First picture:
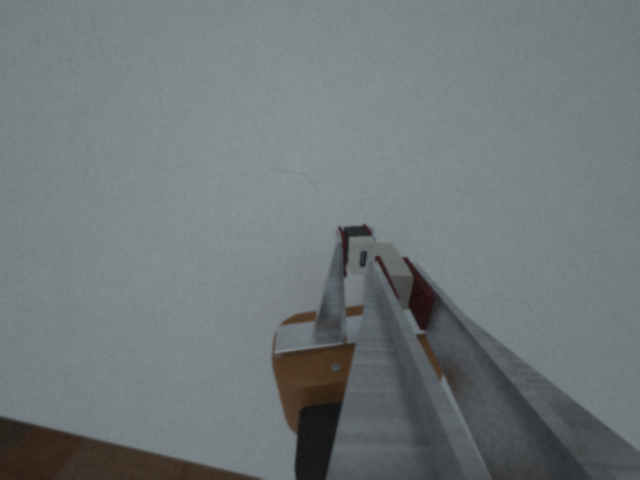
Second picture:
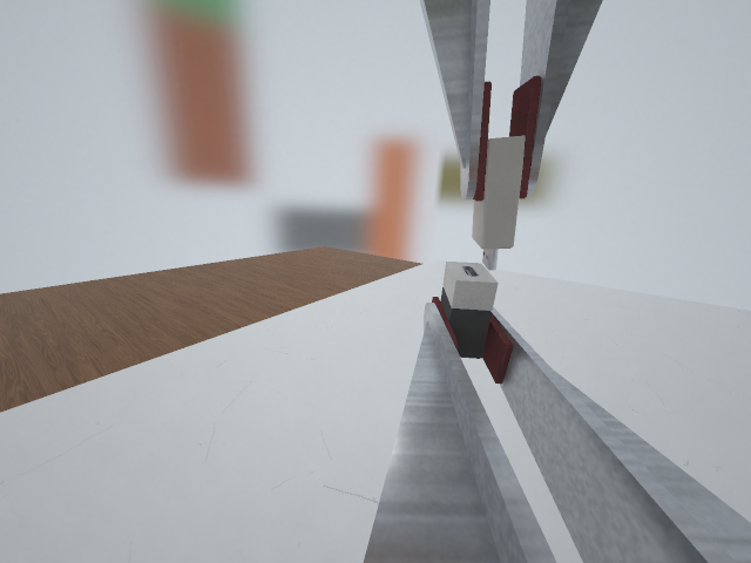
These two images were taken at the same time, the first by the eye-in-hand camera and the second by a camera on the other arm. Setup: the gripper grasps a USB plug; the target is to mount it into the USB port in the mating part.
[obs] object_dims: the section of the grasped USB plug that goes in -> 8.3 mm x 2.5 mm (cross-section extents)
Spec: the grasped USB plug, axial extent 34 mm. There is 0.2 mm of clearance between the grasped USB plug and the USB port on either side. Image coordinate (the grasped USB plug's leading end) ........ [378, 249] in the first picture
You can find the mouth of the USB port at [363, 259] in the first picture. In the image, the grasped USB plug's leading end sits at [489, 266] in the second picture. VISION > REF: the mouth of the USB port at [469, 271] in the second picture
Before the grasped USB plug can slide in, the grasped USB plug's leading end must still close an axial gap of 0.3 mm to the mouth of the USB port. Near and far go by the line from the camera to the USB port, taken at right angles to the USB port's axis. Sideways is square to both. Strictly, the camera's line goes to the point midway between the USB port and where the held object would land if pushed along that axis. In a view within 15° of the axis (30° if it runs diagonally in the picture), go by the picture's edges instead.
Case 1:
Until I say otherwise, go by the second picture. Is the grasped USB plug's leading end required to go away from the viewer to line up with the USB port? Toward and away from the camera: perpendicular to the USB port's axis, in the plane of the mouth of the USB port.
No

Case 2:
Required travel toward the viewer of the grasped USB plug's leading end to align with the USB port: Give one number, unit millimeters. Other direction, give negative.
7
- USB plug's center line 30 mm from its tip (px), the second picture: [498, 155]
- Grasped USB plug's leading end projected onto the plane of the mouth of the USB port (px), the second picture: [488, 267]

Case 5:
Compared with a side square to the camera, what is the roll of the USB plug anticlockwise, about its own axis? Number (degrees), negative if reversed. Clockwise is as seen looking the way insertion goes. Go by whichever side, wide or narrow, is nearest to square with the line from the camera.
15

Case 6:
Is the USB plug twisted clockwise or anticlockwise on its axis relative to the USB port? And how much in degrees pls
Clockwise, 2°
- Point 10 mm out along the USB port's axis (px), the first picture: [369, 269]
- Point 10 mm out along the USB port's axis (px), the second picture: [475, 235]
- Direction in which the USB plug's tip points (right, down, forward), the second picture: [0.07, 0.92, 0.38]
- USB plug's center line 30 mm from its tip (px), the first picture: [395, 286]
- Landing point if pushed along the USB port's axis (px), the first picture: [378, 249]

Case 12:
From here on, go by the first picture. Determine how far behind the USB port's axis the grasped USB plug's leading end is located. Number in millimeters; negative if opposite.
0
